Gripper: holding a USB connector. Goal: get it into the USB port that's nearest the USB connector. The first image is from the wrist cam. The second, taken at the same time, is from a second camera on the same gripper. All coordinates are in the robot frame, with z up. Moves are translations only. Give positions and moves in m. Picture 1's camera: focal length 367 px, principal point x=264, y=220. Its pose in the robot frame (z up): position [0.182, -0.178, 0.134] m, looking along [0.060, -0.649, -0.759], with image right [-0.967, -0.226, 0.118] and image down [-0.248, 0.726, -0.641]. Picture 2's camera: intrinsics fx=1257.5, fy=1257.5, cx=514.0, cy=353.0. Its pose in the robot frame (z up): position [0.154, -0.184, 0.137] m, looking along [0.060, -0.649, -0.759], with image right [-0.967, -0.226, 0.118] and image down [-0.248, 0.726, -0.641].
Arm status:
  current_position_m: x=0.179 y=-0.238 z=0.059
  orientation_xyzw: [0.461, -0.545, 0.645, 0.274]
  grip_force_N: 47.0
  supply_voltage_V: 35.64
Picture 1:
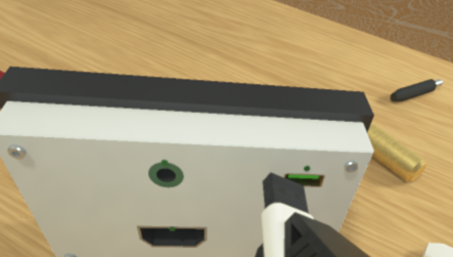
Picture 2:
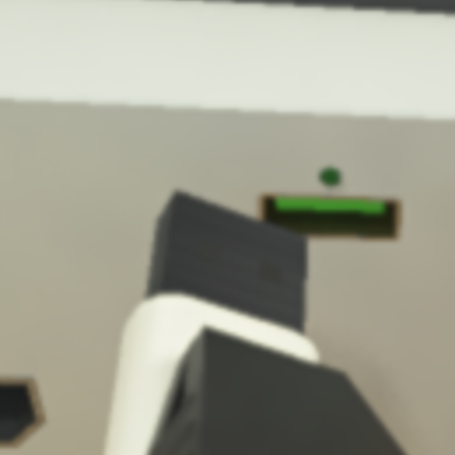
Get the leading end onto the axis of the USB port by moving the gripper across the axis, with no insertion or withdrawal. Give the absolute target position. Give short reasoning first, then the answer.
Now at x=0.179 y=-0.238 z=0.059
Move by x=-0.008 y=-0.002 z=-0.005
x: 0.179 - 0.008 = 0.171
y: -0.238 - 0.002 = -0.240
z: 0.059 - 0.005 = 0.054
Answer: x=0.171 y=-0.240 z=0.054
